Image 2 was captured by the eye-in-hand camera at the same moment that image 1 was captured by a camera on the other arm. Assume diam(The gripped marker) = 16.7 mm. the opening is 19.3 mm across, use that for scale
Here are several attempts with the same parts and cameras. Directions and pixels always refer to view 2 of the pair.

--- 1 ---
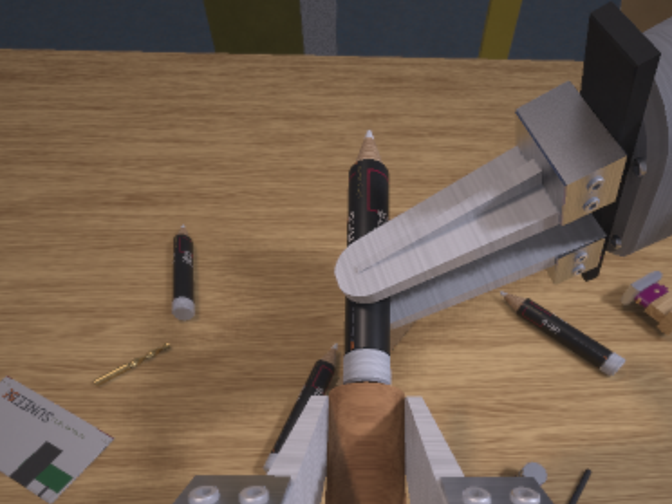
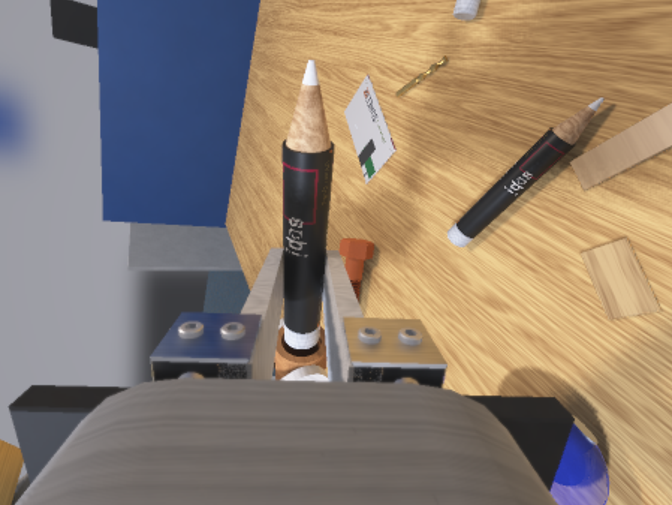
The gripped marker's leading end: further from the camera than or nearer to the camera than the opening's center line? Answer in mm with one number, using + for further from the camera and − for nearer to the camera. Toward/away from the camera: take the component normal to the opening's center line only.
0.0
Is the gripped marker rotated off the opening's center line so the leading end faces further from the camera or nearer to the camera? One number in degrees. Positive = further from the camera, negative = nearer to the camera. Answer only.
0
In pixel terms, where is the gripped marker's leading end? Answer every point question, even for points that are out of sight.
(301, 336)
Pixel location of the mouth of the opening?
(301, 340)
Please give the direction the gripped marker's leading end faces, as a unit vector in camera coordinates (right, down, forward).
[-0.05, 0.80, 0.59]

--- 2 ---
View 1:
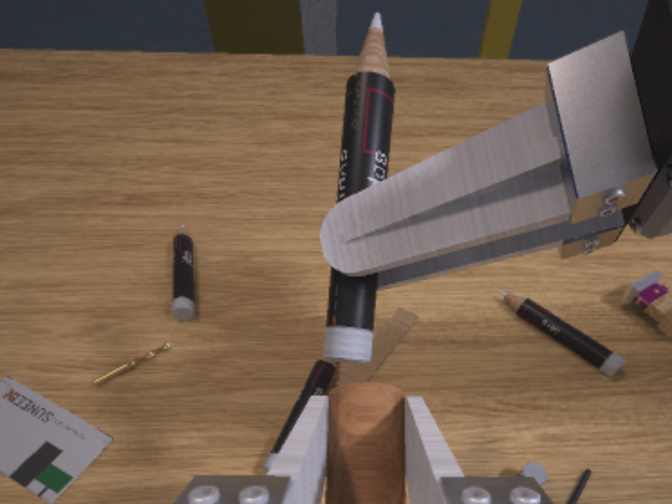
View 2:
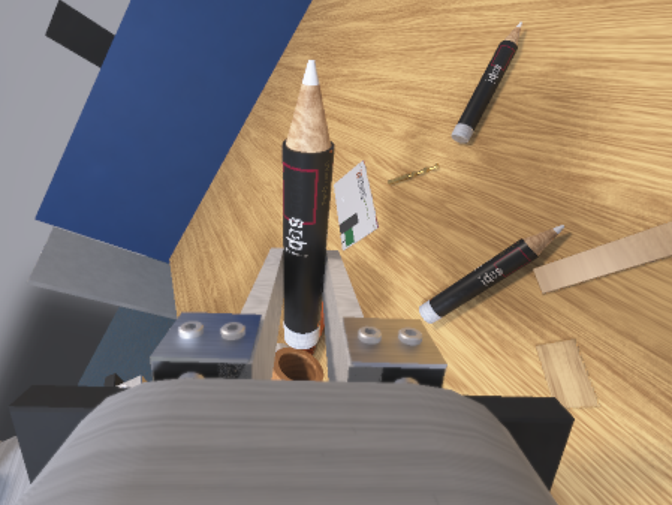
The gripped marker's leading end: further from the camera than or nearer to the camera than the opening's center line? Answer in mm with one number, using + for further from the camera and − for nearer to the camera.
5.7
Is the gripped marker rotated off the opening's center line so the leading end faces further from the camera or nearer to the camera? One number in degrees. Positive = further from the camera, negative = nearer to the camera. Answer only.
17
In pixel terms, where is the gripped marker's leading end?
(301, 336)
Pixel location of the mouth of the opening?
(298, 366)
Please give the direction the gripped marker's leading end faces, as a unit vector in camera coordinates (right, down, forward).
[-0.05, 0.80, 0.59]

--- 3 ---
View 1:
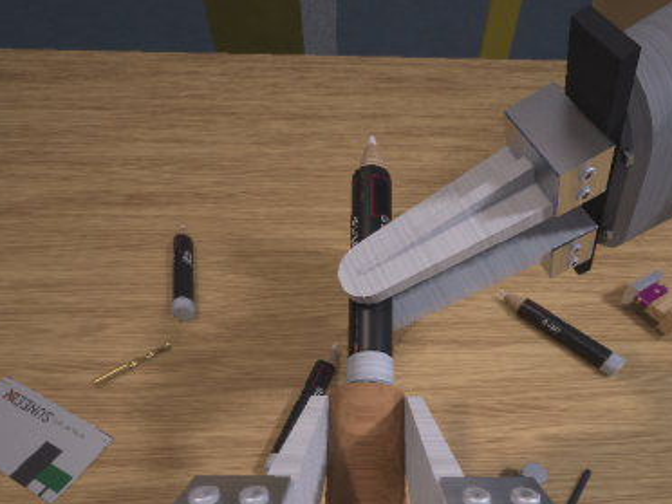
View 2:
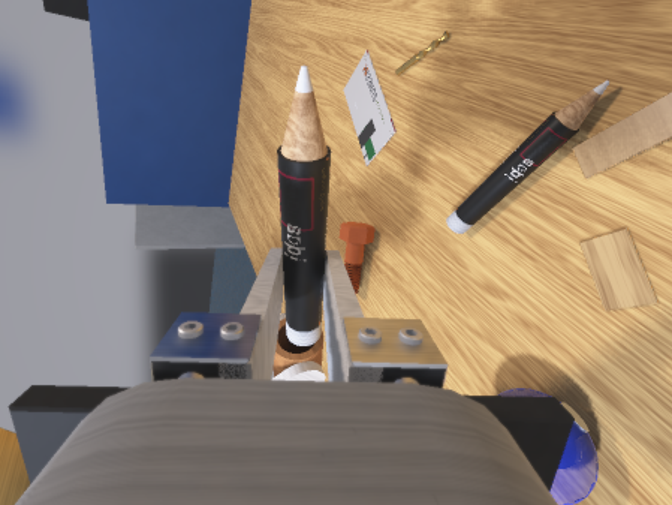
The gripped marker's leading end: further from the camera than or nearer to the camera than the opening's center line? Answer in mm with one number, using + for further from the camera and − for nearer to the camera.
-0.2
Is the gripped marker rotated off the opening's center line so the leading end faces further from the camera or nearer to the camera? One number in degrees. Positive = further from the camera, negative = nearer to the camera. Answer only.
0
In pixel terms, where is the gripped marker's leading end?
(303, 332)
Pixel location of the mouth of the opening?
(296, 336)
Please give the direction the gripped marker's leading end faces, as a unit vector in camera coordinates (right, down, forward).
[-0.02, 0.76, 0.65]

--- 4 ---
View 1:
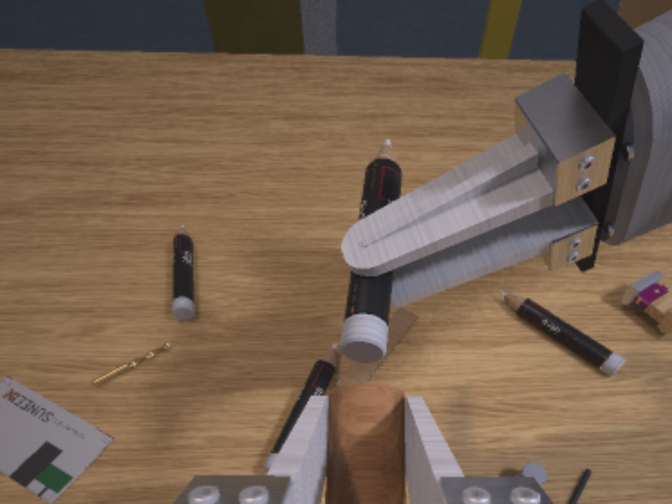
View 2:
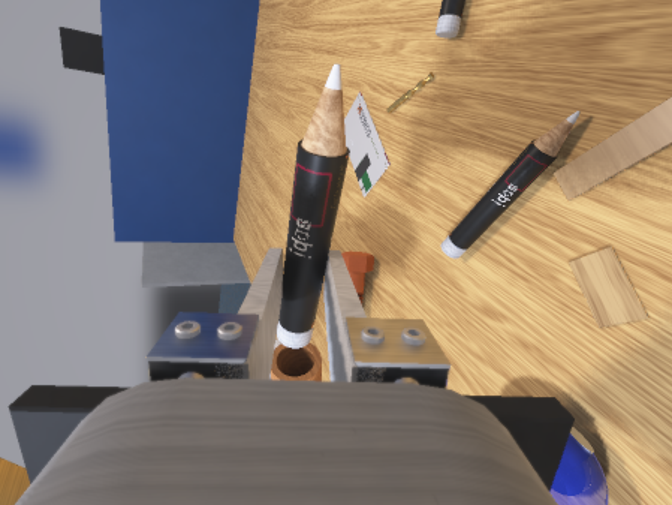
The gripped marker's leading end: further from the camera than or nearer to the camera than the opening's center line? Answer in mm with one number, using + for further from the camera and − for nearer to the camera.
1.7
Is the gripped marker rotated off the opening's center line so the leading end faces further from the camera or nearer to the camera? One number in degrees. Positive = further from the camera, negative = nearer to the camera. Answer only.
3
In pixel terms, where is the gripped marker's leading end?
(294, 335)
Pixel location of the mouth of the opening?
(295, 359)
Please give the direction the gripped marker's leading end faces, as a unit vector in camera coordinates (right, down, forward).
[-0.14, 0.79, 0.60]
